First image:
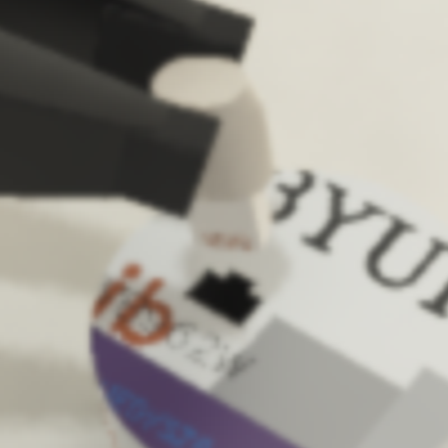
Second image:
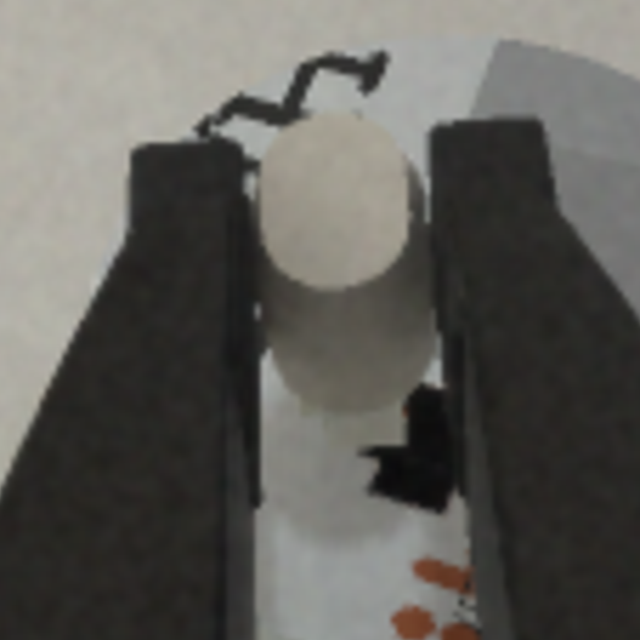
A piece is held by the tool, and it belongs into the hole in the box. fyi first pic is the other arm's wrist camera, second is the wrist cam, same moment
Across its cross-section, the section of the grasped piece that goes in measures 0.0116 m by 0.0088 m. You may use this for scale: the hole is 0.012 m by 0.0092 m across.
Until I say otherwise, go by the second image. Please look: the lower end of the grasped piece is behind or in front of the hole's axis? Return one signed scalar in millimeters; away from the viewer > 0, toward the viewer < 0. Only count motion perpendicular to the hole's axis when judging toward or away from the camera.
0.6
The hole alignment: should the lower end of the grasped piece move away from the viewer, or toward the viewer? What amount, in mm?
0.6 mm toward
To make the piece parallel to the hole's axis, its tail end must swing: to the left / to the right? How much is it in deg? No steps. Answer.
2° right
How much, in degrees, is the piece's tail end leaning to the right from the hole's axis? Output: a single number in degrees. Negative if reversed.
-2
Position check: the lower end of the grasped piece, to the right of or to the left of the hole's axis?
left
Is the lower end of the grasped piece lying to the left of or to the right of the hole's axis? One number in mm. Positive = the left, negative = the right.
5.5
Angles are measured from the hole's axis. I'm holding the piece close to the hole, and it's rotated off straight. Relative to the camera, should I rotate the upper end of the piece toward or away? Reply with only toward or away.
away
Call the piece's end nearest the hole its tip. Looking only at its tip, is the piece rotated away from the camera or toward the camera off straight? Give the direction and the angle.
Away from the camera, 6°
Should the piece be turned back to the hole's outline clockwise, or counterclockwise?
clockwise
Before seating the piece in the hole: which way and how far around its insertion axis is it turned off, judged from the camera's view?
counterclockwise 23°
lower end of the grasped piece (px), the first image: [233, 235]
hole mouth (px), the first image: [224, 297]
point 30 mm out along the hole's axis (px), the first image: [213, 182]
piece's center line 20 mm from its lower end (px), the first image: [214, 150]
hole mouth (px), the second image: [427, 446]
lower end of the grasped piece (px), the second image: [362, 385]
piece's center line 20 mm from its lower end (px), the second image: [347, 286]
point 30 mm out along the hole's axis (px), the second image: [426, 268]
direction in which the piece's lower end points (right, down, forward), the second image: [0.16, 0.42, 0.89]
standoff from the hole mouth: 10.5 mm
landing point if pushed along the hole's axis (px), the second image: [365, 441]
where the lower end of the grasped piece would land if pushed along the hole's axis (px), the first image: [236, 273]
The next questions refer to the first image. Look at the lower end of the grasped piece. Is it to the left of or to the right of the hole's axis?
right
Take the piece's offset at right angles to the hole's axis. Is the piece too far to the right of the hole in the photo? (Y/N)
Y
